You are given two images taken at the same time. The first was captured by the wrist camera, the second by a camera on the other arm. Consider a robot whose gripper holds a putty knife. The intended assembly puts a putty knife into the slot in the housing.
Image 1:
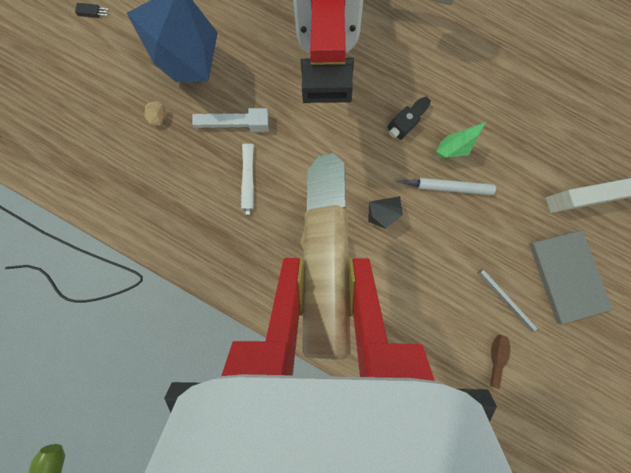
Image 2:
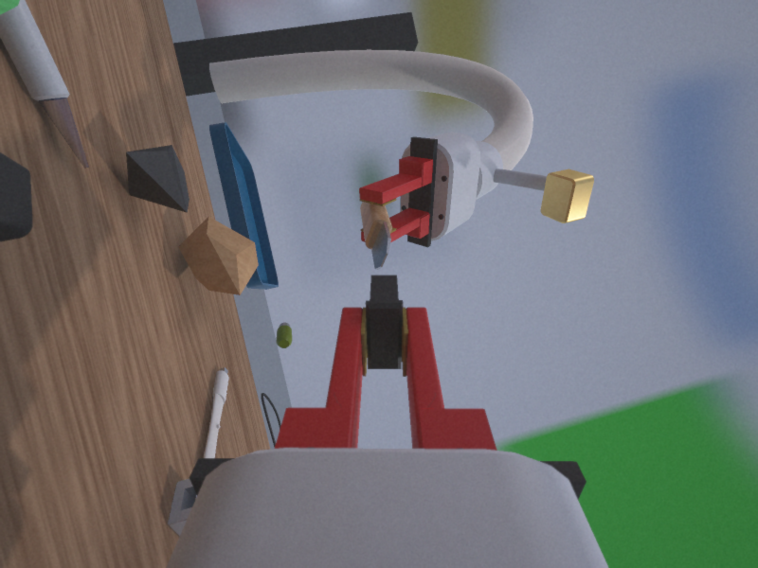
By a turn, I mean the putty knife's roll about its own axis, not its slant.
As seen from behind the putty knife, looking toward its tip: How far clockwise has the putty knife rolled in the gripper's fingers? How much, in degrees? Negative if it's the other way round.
-21.9
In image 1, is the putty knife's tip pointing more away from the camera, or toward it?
Away
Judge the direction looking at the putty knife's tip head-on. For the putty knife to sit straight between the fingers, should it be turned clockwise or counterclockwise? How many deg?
21.9 deg counterclockwise
